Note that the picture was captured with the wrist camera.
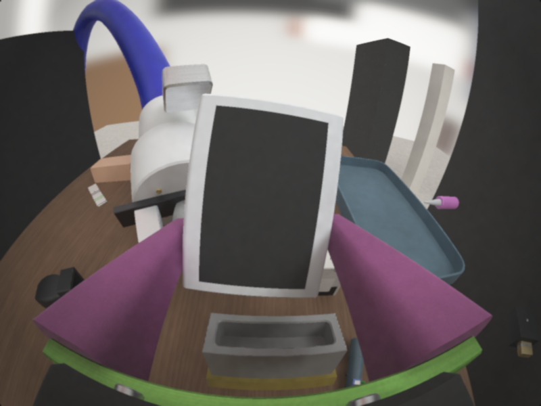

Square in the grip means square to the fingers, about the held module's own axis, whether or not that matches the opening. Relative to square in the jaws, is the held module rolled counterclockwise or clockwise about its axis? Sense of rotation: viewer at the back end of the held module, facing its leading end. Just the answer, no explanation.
counterclockwise
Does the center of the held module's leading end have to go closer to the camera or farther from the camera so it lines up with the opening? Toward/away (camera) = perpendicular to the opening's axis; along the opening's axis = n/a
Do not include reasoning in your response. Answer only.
closer
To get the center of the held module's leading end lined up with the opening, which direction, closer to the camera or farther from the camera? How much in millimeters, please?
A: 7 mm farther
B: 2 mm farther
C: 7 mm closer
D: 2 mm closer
C
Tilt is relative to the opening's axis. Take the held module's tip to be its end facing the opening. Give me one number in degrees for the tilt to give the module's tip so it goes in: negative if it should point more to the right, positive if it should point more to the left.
-4°
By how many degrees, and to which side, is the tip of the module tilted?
4° to the left
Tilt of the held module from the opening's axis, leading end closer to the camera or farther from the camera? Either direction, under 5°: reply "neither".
closer
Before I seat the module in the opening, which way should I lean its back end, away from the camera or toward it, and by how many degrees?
Toward the camera, by 16 degrees.
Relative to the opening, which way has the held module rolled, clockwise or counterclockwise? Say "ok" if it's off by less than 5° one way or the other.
ok
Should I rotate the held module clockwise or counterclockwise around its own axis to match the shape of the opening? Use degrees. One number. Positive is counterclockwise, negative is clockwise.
-4
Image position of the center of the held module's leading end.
(251, 288)
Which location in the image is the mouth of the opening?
(275, 334)
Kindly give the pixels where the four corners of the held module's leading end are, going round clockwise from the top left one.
(191, 275), (308, 284), (316, 297), (184, 288)
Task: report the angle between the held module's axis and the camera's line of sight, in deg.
61°
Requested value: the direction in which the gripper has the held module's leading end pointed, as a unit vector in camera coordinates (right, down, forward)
[-0.12, 0.99, 0.08]
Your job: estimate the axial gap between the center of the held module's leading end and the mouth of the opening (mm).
27 mm
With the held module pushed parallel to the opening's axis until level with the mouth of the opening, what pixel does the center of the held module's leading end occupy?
(251, 323)
